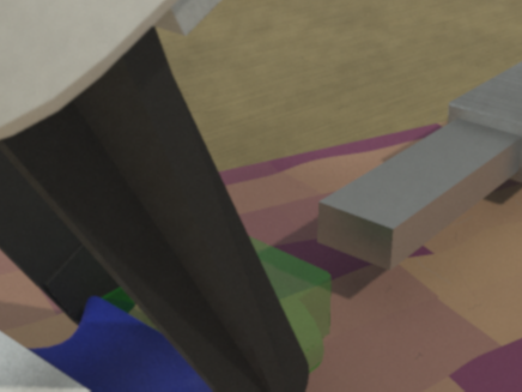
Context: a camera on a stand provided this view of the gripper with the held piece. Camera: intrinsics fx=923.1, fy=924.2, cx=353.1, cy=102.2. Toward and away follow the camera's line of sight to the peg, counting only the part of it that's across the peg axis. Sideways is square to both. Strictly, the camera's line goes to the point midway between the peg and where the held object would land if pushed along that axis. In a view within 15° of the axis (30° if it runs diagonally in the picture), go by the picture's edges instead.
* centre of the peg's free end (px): (353, 235)
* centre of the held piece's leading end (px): (285, 282)
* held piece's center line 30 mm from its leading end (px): (175, 355)
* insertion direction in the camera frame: [0.56, -0.27, 0.78]
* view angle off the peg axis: 43°
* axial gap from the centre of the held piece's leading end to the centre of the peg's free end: 21.6 mm
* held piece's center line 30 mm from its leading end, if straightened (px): (181, 353)
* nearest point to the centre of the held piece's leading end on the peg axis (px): (294, 276)
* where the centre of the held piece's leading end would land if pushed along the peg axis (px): (345, 241)
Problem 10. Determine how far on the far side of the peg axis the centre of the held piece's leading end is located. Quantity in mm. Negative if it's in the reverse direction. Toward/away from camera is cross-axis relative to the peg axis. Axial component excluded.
+3.1
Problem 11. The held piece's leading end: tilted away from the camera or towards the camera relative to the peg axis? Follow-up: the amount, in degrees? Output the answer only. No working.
towards, 4°
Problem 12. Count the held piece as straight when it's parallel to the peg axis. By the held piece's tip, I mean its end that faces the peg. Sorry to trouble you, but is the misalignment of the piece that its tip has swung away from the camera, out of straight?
No
